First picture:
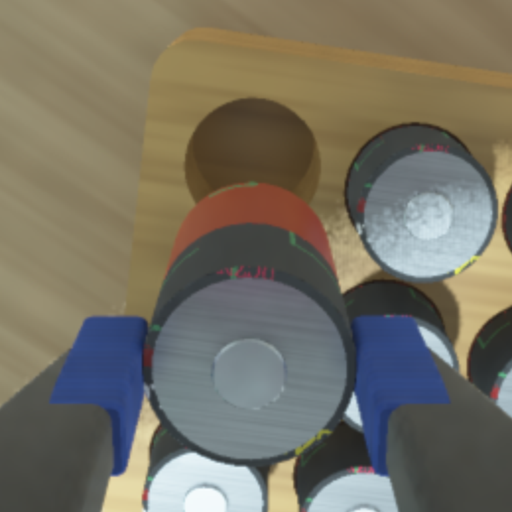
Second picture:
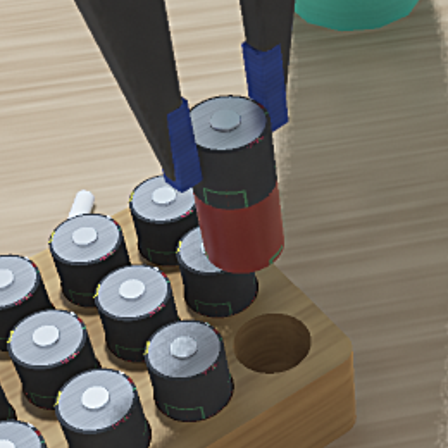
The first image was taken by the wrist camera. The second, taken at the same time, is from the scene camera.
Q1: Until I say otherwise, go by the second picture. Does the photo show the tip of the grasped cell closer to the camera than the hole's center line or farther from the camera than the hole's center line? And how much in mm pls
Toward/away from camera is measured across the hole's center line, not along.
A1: 5.7 mm farther
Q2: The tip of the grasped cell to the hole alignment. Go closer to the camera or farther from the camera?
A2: closer
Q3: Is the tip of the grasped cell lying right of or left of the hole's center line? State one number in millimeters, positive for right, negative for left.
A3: -4.4
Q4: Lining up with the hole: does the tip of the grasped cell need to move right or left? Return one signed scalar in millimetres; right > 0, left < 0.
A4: 4.4
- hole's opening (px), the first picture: x=252, y=167
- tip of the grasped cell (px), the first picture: x=252, y=260
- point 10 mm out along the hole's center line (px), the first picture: x=252, y=177
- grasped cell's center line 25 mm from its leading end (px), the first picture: x=250, y=307
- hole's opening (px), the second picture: x=272, y=342
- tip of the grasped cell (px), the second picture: x=244, y=244
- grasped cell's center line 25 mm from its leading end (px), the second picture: x=235, y=187
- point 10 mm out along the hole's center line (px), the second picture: x=269, y=324
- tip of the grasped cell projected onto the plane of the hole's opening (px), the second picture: x=258, y=332
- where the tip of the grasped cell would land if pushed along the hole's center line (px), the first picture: x=253, y=202
